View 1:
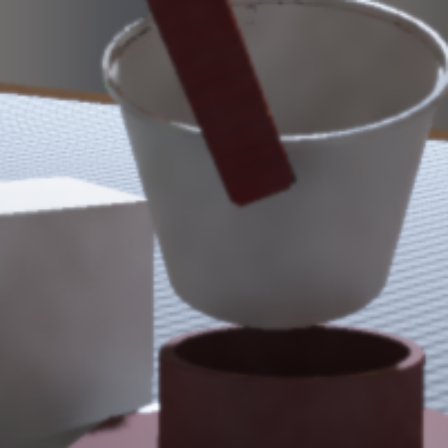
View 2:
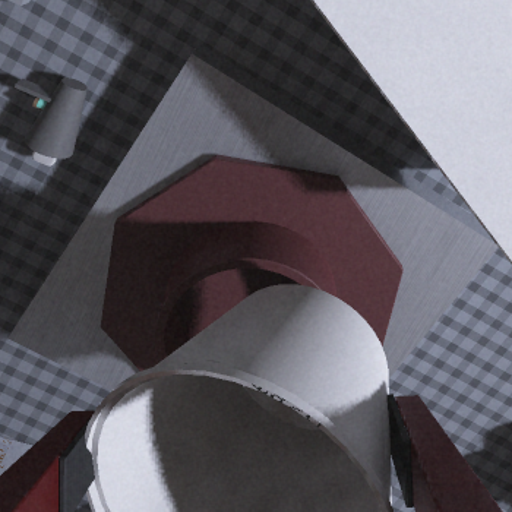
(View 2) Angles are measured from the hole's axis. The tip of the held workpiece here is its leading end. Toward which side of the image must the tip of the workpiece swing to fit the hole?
Left

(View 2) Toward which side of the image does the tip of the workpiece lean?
Right

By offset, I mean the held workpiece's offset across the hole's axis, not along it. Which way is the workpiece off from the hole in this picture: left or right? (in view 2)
right

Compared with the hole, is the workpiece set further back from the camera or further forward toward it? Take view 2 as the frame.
Further forward

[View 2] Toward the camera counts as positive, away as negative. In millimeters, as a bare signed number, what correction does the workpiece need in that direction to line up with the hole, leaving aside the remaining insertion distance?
-4.5
